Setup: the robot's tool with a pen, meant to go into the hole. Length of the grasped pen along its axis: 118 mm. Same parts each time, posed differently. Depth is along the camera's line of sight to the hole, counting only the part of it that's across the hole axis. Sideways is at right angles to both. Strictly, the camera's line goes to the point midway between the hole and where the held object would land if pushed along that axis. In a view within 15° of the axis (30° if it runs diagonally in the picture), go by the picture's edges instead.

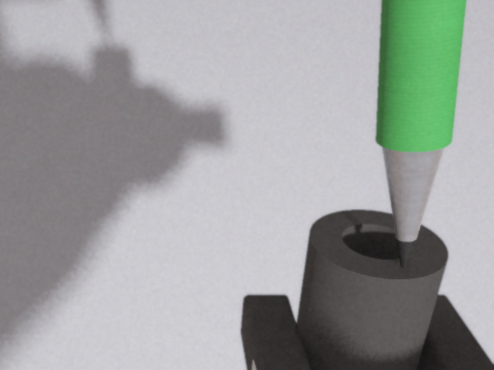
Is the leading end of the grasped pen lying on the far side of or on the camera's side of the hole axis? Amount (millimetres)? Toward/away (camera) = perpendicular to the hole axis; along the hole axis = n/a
Camera's side, 4.8 mm

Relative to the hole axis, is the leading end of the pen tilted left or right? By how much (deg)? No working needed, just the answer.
Right, 7.7 deg

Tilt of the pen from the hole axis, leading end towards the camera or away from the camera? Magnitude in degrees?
Towards, 0.5 deg
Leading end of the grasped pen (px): (403, 266)
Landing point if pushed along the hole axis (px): (403, 267)

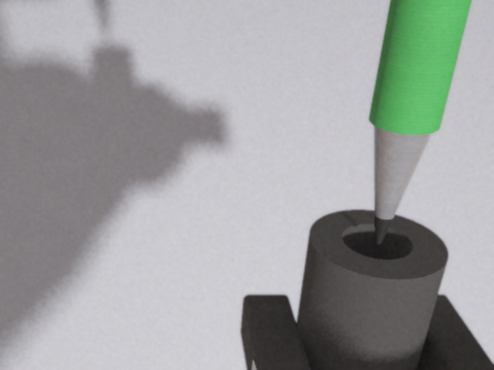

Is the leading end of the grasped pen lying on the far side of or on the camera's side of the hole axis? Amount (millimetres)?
Camera's side, 1.4 mm

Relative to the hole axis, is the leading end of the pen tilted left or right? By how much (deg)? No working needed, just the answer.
0.0 deg

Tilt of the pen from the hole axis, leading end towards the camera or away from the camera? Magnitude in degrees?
0.0 deg
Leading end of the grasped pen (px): (378, 242)
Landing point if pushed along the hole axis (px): (377, 246)

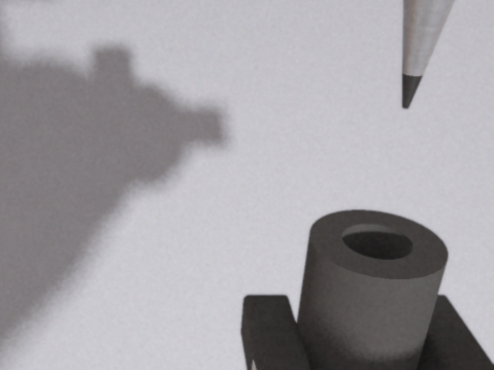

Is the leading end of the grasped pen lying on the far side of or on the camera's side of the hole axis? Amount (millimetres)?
0.0 mm

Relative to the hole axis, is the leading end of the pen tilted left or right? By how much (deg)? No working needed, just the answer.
0.0 deg

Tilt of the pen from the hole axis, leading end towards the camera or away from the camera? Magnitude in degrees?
0.0 deg
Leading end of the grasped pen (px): (405, 107)
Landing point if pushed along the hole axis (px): (376, 240)

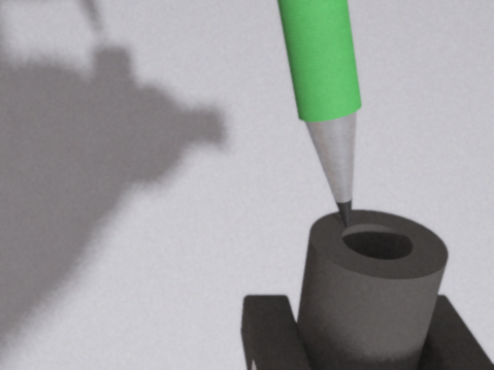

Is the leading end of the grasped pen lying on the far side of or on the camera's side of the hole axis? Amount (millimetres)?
Far side, 2.0 mm

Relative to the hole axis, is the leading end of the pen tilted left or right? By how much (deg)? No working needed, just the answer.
Right, 16.5 deg

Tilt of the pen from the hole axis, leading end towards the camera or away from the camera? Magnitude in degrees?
Towards, 0.8 deg
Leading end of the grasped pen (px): (347, 225)
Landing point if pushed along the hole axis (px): (347, 227)

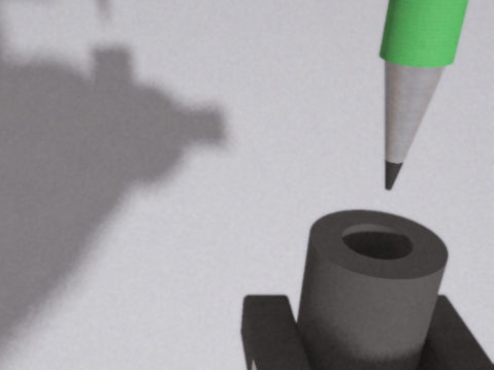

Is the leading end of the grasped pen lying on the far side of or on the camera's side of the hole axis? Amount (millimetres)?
Camera's side, 0.2 mm

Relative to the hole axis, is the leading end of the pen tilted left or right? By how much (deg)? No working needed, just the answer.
Right, 0.2 deg

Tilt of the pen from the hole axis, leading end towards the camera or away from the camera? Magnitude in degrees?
0.0 deg
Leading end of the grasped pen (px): (388, 189)
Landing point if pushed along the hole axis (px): (376, 241)

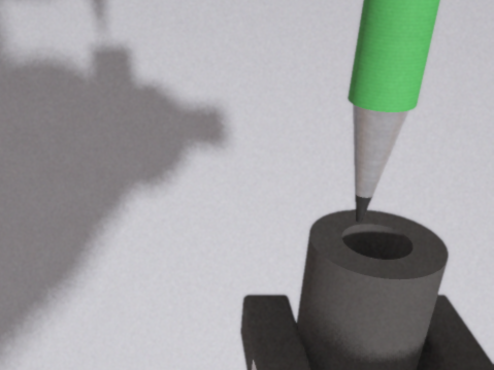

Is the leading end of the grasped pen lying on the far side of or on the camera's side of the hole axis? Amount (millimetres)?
Far side, 0.4 mm

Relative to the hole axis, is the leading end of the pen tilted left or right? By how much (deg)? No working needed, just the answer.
0.0 deg

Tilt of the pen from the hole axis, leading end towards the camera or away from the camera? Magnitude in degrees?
0.0 deg
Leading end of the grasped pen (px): (358, 221)
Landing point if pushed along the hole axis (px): (356, 235)

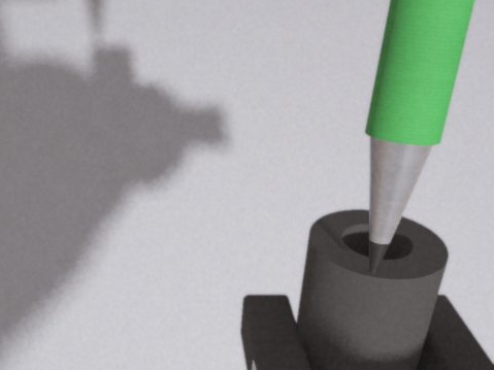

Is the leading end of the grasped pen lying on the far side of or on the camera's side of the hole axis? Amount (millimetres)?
Camera's side, 8.5 mm

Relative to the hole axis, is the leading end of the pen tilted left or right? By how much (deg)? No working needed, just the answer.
Left, 0.1 deg

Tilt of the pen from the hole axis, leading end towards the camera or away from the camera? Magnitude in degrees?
Towards, 9.9 deg
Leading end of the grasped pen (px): (372, 272)
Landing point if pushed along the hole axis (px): (371, 278)

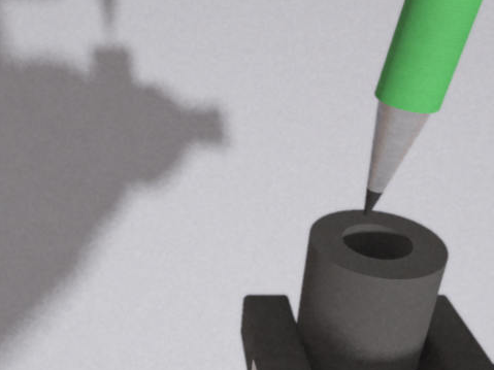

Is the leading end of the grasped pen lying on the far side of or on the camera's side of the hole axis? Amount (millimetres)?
Far side, 3.4 mm

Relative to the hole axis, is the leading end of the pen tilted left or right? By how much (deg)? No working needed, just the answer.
Left, 7.2 deg
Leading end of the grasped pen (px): (366, 214)
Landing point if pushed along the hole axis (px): (363, 225)
